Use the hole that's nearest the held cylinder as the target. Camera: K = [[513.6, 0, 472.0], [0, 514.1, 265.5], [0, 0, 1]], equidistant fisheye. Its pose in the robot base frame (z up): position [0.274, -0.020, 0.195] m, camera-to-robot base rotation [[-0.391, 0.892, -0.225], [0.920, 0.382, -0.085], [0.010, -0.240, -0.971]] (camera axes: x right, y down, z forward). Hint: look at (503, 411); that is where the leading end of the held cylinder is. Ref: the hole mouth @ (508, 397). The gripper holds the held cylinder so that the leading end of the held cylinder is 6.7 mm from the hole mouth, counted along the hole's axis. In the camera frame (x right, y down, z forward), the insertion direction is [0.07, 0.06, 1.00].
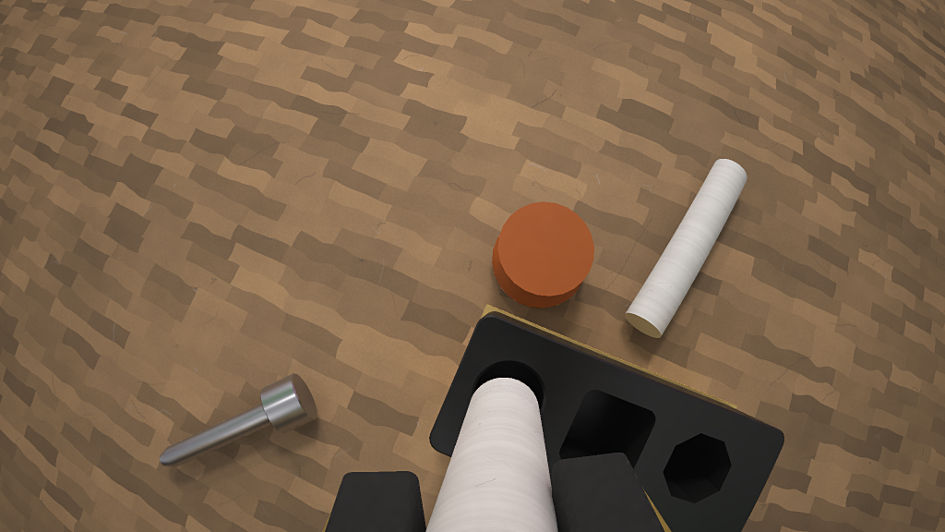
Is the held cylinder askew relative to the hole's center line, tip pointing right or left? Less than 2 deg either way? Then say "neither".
neither

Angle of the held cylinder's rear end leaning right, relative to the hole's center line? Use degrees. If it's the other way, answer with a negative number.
-1.0

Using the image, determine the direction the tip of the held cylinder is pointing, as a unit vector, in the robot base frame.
[-0.26, -0.01, -0.97]

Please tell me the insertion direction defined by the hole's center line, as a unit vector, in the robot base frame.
[-0.19, 0.00, -0.98]

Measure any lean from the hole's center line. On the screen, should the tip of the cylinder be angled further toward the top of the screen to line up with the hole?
No

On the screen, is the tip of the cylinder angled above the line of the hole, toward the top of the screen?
Yes

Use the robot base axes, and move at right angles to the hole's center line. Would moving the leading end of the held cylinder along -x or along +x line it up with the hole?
-x

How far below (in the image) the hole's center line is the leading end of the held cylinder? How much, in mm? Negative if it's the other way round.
2

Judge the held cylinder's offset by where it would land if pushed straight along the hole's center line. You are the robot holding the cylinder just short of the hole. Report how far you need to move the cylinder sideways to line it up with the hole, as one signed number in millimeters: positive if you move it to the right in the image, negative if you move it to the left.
+1 mm
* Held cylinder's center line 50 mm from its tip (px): (495, 507)
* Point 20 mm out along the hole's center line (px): (509, 415)
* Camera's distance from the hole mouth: 12.8 cm
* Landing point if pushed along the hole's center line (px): (504, 405)
